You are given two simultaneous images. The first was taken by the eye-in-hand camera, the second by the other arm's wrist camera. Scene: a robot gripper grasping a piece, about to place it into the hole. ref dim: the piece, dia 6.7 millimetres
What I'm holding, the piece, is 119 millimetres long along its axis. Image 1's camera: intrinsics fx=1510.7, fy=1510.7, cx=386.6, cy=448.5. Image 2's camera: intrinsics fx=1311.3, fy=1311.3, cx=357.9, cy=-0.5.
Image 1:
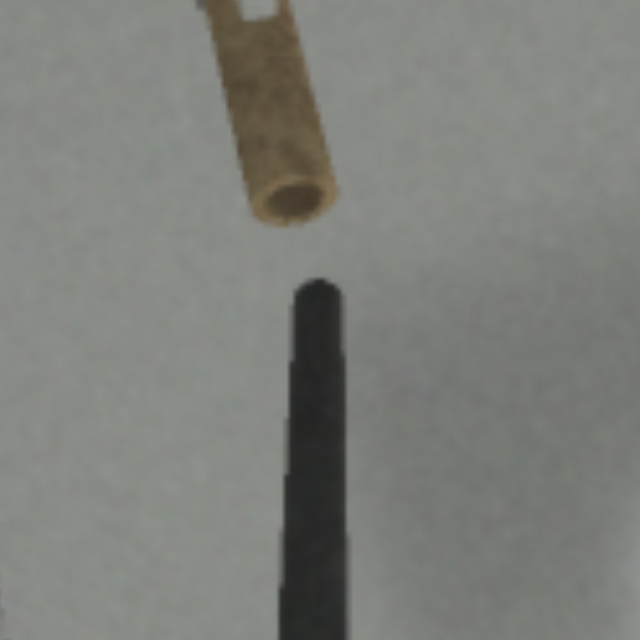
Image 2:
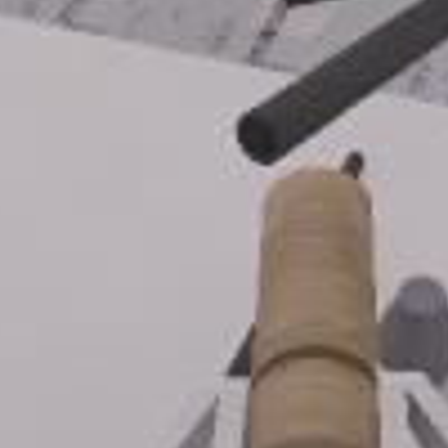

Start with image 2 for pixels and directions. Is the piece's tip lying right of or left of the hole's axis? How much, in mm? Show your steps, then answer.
Tip at [258, 138], hole at [317, 209]
Gap along the axis ≈ 11.6 mm
Pushed straight in, it lands at [253, 207]
Its miss has a component of 64.1 px left
Scale that way ≈ 9.36 px/mm
Offset = 64.1 / 9.36 = 6.8 mm
=> left, 6.8 mm

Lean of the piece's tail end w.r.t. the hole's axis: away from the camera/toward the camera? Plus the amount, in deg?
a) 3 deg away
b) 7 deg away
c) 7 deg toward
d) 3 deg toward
b

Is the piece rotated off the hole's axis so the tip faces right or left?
left
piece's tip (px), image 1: [318, 301]
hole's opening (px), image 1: [294, 200]
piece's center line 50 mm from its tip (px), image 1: [314, 525]
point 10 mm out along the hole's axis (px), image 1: [309, 265]
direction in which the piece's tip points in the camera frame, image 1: [-0.03, -0.55, 0.84]
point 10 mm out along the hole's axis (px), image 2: [318, 149]
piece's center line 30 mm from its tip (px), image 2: [395, 45]
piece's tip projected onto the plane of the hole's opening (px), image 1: [300, 227]

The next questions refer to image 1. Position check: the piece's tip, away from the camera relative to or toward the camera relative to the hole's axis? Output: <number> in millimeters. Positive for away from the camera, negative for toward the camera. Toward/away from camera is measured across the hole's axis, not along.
+6.8

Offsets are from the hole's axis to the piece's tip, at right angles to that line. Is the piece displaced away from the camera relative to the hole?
Yes

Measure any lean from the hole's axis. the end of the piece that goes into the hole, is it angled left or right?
right
